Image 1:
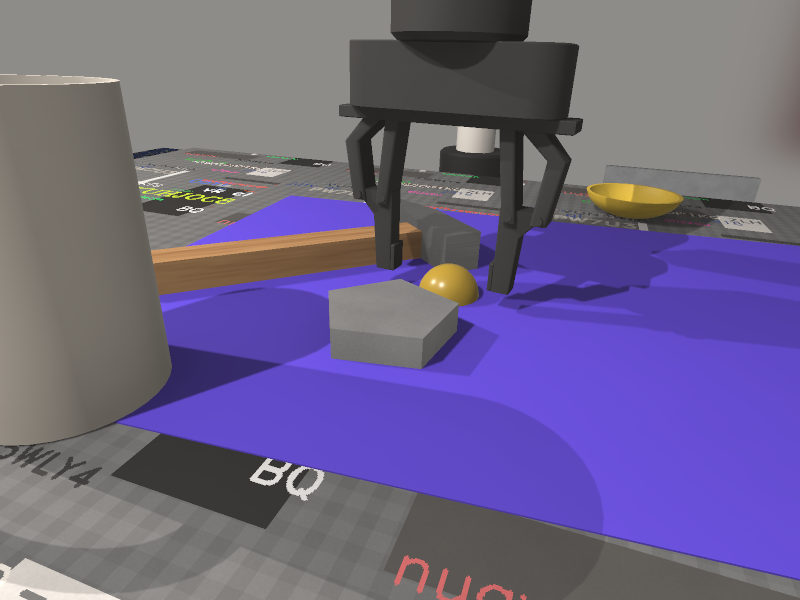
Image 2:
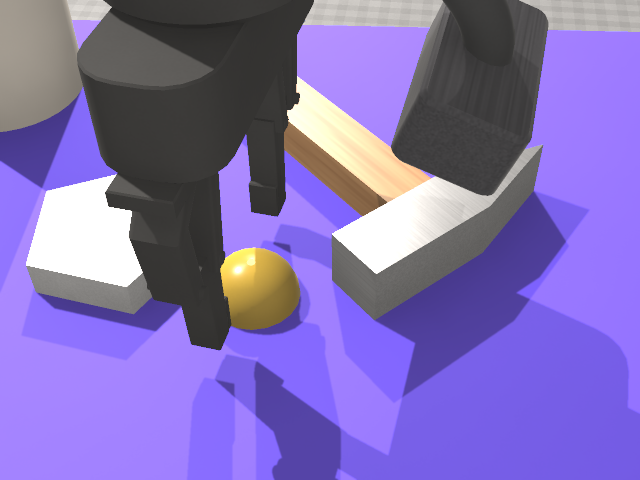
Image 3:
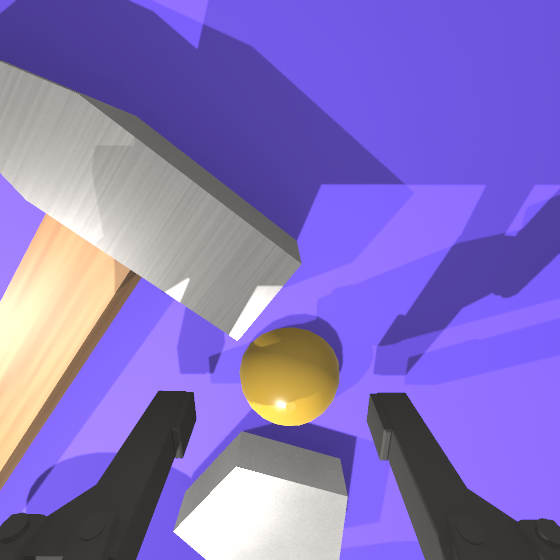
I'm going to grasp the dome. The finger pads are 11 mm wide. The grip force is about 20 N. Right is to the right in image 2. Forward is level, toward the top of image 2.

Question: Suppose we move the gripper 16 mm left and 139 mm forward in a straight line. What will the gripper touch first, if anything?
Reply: The dome
